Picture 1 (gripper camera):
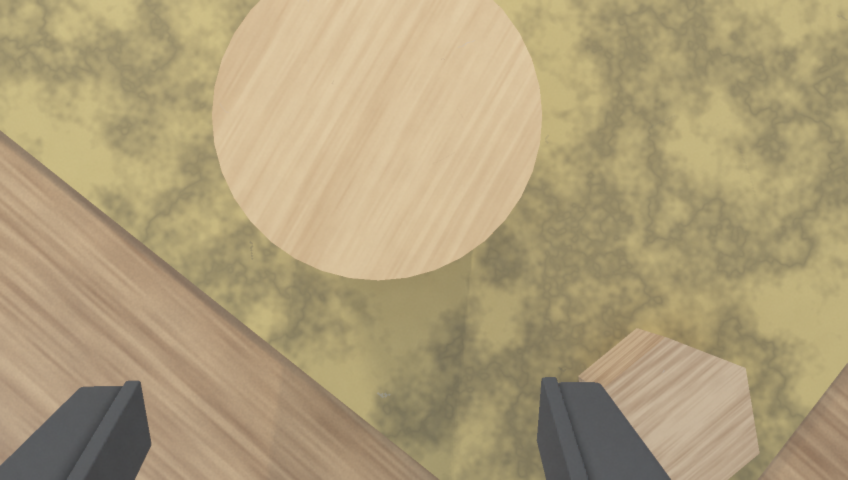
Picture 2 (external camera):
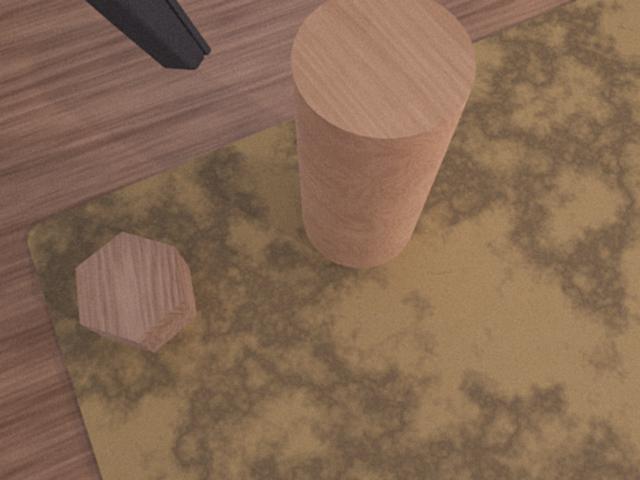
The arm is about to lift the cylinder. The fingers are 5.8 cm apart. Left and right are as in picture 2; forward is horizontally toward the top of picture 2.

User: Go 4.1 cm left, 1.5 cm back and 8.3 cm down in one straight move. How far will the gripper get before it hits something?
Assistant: All the way
